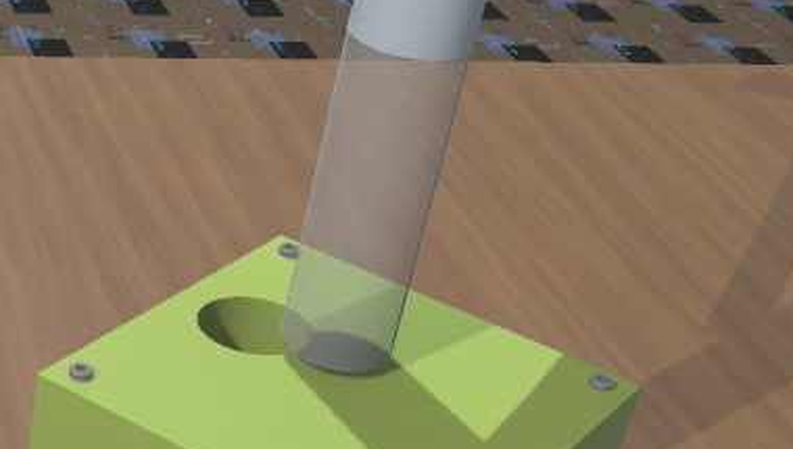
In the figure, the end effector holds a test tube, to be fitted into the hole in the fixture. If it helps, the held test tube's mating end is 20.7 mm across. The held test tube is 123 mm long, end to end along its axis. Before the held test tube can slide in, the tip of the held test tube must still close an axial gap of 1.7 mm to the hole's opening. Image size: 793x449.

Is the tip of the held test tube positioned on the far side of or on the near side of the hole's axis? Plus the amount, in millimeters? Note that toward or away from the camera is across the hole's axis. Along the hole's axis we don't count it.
5.2 mm to the near side
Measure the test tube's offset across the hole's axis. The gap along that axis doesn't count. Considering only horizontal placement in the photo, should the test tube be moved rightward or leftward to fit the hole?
It should be moved leftward.
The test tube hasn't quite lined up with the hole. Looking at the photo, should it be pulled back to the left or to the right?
It should be pulled back to the left.
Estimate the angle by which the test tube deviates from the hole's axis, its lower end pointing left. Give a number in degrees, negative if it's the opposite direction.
1
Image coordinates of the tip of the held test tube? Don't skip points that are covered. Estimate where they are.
(334, 346)
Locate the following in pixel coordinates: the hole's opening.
(253, 325)
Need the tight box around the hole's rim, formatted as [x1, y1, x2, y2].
[196, 296, 310, 355]
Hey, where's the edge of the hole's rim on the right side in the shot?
(310, 335)
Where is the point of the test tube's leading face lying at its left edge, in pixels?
(285, 335)
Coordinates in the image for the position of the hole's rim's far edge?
(260, 298)
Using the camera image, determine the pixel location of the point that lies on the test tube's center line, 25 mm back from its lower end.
(363, 226)
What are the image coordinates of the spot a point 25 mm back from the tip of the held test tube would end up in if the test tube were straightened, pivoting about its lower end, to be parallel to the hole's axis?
(361, 225)
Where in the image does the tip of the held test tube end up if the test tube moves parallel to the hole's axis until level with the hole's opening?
(333, 353)
